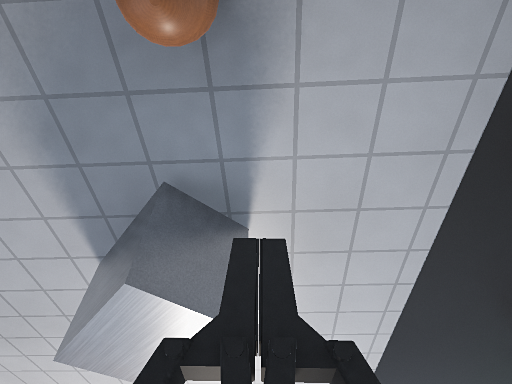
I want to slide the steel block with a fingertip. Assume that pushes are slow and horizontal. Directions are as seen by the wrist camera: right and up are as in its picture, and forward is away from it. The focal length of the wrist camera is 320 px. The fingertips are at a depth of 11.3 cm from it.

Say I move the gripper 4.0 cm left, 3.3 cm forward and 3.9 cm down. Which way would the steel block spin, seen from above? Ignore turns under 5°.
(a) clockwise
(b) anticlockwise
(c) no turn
c
